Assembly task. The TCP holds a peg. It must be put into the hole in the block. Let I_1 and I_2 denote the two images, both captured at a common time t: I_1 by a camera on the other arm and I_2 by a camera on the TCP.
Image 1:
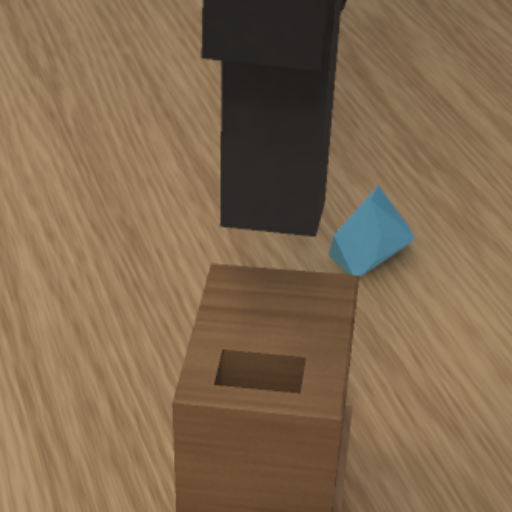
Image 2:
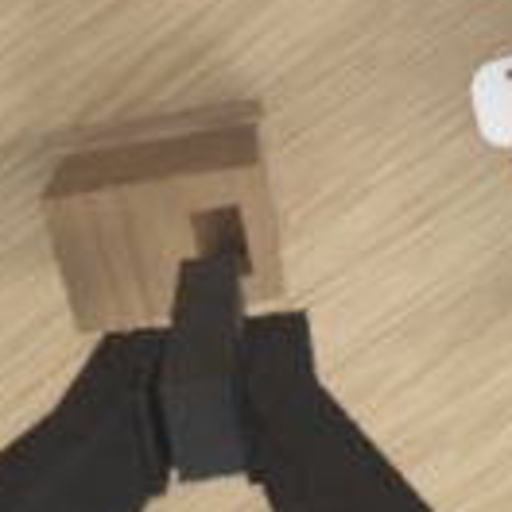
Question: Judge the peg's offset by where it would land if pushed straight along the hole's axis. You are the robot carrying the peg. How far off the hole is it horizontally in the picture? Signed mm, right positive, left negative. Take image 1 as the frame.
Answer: +1.2 mm
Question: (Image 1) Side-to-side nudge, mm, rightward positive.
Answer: -1.2 mm
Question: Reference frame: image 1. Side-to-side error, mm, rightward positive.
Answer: 1.2 mm
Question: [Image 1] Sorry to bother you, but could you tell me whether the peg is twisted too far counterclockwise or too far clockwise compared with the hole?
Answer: Clockwise
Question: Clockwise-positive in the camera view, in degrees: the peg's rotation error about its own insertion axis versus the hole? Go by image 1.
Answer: 3°
